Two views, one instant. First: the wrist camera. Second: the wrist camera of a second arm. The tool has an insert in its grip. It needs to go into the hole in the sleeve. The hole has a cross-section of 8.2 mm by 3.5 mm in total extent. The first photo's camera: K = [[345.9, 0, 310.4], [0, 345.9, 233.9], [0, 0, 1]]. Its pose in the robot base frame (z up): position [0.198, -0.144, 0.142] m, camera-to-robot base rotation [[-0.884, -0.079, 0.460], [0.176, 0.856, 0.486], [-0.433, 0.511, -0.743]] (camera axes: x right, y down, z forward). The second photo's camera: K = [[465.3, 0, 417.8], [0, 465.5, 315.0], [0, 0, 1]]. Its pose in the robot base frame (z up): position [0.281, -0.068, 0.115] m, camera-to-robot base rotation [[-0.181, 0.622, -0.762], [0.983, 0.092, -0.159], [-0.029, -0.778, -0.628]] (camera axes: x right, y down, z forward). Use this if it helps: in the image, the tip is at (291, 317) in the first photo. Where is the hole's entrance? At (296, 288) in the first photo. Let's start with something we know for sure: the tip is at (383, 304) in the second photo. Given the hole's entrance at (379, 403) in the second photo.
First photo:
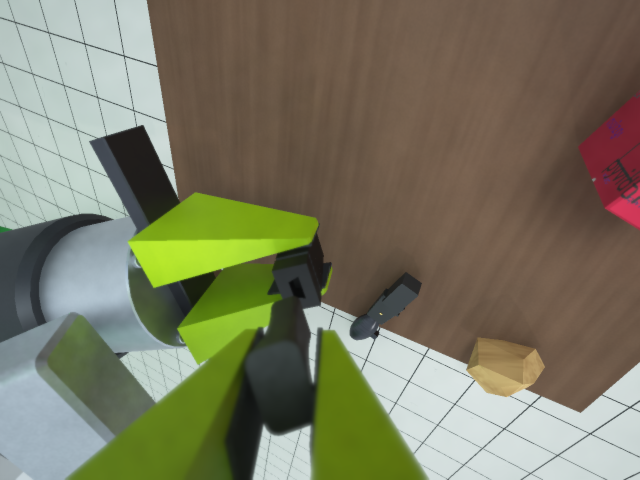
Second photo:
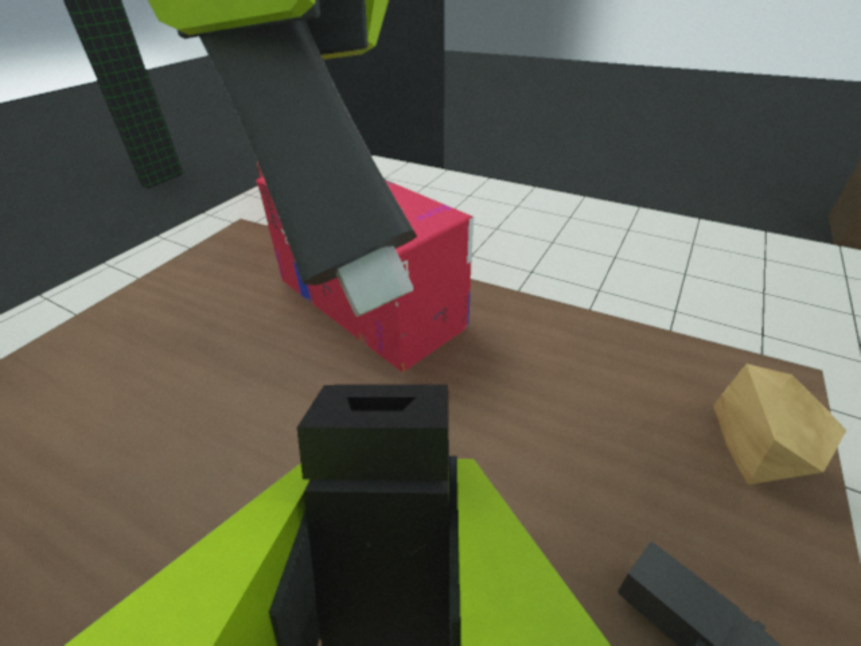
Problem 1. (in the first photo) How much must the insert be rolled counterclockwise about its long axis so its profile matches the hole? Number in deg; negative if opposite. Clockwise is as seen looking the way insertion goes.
-2.7

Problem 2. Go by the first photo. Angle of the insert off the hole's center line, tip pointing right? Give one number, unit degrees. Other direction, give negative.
-0.5

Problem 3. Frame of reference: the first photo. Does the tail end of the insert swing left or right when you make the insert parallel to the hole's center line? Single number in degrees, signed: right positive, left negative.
-0.5

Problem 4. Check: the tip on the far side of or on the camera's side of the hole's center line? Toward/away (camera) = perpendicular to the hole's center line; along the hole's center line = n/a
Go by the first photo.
far side

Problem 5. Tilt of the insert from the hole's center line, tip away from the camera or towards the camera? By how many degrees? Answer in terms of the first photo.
away, 27.3°
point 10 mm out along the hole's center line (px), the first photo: (293, 309)
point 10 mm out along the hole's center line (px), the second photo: (373, 318)
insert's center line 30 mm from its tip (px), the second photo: (261, 44)
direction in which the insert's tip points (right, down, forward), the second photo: [0.43, 0.91, 0.01]
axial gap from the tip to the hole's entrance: 11.8 mm
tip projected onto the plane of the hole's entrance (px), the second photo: (388, 406)
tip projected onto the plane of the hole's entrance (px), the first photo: (296, 292)

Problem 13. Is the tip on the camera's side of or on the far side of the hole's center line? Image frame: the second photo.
camera's side

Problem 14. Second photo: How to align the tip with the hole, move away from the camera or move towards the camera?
away
